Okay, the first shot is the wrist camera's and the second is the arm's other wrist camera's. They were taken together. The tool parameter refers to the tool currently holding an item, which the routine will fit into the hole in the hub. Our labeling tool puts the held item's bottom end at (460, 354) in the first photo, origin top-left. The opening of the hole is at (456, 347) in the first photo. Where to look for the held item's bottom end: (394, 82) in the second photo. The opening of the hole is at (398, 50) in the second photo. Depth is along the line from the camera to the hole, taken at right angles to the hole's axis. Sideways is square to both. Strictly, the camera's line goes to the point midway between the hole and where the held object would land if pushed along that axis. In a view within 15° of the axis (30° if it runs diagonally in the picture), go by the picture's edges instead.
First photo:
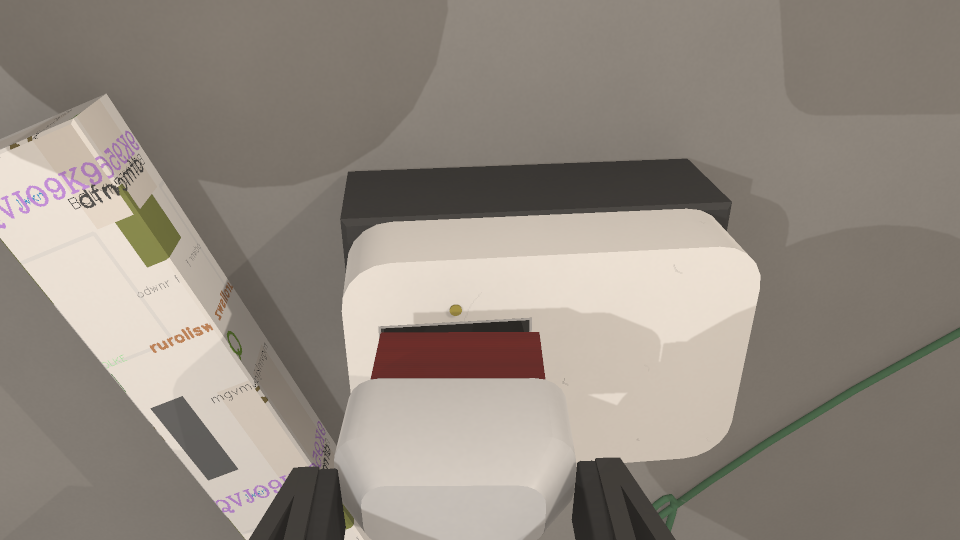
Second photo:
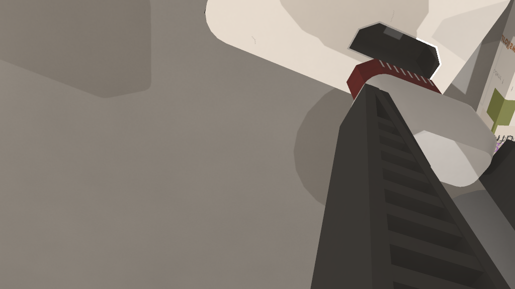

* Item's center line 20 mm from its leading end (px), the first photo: (456, 445)
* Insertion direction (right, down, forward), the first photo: [-0.10, -0.48, 0.87]
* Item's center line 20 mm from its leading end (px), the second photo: (420, 126)
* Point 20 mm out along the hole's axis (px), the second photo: (415, 84)
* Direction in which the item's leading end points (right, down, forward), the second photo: [-0.04, -0.58, 0.81]
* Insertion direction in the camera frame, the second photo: [0.05, -0.55, 0.83]
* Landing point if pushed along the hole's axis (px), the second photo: (387, 67)
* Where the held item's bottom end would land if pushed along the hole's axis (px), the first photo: (455, 320)
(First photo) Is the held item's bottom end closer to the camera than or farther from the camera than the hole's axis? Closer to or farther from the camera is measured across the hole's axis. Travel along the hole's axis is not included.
Closer
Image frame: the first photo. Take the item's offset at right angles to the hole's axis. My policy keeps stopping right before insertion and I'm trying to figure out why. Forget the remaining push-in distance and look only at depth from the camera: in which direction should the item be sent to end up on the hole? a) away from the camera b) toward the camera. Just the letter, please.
a
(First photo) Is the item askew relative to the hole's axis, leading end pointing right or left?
Right
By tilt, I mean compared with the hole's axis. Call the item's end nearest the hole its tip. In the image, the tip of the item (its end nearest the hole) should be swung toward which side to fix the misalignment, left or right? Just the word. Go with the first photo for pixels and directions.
left
